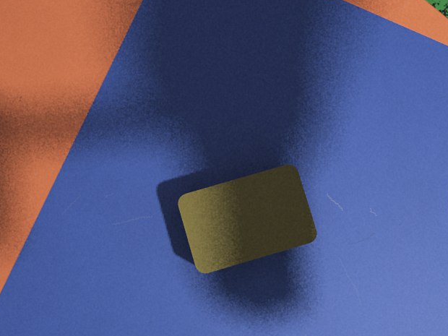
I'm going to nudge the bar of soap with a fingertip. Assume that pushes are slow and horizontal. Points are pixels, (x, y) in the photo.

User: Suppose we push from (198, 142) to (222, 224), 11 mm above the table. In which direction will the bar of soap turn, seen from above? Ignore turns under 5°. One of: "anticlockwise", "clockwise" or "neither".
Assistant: anticlockwise
